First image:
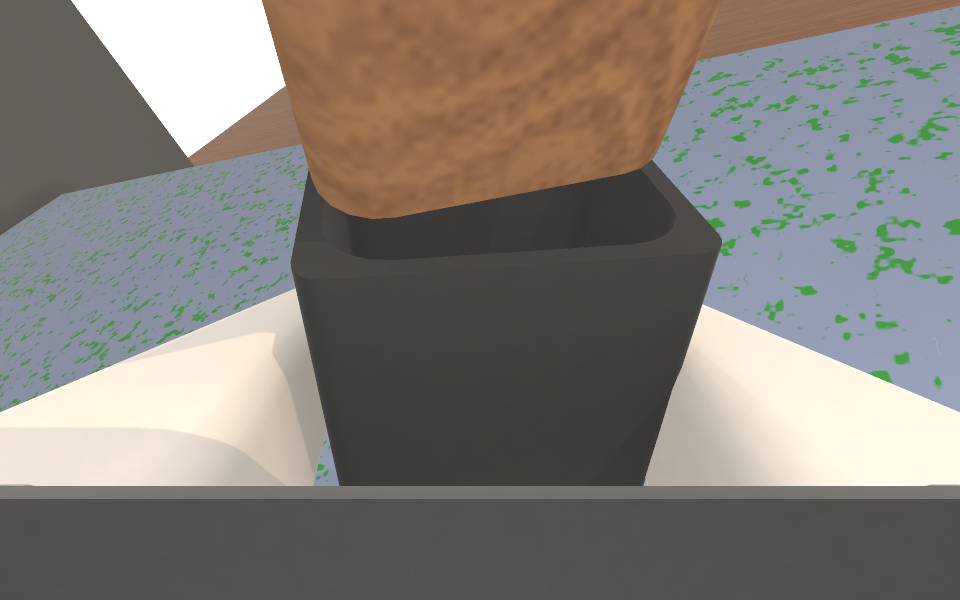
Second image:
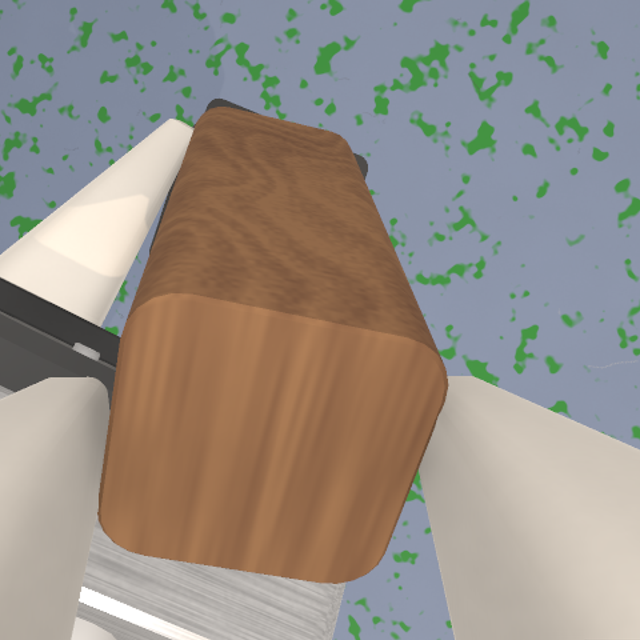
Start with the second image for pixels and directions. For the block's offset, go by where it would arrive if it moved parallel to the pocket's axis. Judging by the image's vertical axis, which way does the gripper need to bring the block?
Down
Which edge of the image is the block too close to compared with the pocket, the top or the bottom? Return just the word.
top
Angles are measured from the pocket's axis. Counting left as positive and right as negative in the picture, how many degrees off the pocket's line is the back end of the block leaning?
7.9°
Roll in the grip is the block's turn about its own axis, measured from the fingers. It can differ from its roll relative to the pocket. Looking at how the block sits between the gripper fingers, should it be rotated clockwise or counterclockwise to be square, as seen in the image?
Counterclockwise
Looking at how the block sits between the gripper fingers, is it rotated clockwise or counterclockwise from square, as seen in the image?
Clockwise
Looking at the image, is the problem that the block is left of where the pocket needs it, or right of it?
It's left of it.
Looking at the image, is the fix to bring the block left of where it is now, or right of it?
The fix is to bring it right.
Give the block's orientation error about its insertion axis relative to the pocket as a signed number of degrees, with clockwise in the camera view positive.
-8.8°
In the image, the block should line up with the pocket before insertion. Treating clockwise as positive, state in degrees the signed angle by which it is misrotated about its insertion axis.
-8.8°
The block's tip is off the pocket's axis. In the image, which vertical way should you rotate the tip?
Down
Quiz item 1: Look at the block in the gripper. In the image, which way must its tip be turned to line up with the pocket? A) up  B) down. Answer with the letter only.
B
